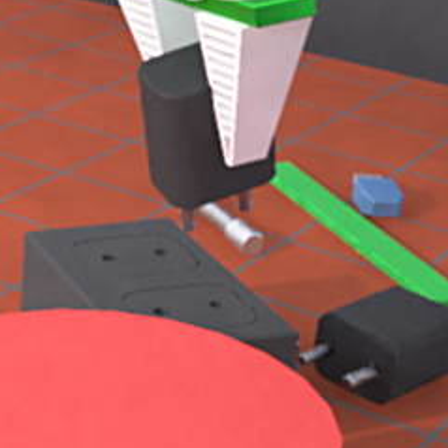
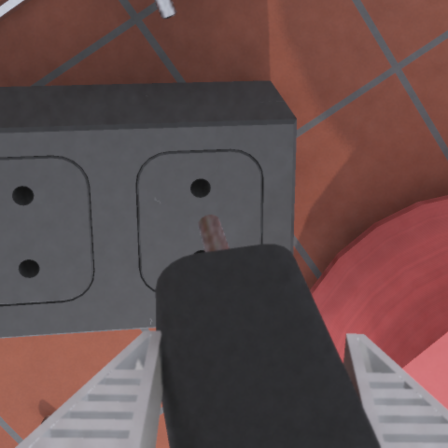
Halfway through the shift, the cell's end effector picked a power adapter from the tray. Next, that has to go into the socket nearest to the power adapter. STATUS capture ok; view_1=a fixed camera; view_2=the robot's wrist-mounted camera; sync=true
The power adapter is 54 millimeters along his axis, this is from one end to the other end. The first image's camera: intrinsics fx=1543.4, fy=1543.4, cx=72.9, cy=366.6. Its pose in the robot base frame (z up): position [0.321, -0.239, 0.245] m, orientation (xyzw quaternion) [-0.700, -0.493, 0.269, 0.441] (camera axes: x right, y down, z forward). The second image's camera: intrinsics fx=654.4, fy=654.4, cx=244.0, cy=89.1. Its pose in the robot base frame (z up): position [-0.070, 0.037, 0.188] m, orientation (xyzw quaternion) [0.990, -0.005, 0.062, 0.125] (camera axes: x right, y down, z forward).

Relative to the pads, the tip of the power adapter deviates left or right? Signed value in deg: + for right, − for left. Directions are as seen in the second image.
-15
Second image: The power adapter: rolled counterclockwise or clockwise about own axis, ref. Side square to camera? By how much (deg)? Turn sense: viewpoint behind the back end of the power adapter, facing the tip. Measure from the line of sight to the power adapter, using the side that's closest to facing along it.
Clockwise, 14°
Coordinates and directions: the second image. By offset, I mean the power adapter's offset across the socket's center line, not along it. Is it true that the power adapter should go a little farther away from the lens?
Yes
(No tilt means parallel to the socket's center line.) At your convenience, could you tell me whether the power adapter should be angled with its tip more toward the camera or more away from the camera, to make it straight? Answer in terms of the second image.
Away
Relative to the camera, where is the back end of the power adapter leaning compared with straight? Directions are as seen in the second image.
Away from the camera
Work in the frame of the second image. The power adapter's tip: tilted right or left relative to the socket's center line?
Left
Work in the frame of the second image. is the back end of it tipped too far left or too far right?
right
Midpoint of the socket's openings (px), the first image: (189, 308)
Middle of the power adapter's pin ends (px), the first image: (216, 218)
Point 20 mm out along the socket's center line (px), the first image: (195, 248)
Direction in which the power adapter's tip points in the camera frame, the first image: [0.13, 0.75, 0.65]
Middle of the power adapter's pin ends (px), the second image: (206, 258)
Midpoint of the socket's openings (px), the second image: (200, 224)
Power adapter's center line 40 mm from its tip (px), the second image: (262, 445)
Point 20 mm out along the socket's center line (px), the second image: (206, 265)
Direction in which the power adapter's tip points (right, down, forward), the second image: [-0.25, -0.48, 0.84]
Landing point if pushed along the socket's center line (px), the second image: (198, 199)
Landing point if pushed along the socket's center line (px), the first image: (207, 305)
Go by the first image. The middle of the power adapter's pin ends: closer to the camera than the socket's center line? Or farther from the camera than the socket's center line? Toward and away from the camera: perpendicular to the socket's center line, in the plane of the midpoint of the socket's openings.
Farther
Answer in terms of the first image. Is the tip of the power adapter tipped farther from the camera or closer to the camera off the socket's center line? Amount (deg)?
Farther, 14°
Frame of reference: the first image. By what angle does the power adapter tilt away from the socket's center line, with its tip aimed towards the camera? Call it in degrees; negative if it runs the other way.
-14
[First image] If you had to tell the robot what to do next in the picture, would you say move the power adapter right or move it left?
I'd say move it left.
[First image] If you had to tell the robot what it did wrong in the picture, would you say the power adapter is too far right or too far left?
I'd say it's too far right.
